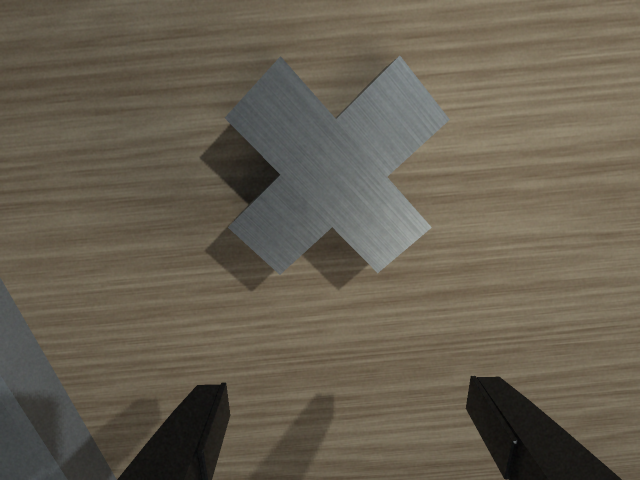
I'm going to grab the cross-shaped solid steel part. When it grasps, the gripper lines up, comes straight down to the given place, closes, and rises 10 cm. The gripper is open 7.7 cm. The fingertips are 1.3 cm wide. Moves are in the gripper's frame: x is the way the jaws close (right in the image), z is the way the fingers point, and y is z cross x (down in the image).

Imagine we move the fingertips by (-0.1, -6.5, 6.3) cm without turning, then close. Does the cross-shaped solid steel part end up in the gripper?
Yes.

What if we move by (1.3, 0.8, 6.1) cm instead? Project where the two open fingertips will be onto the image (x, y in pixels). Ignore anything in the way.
(285, 318) and (439, 314)

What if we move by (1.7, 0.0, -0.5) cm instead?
(278, 410) and (528, 403)
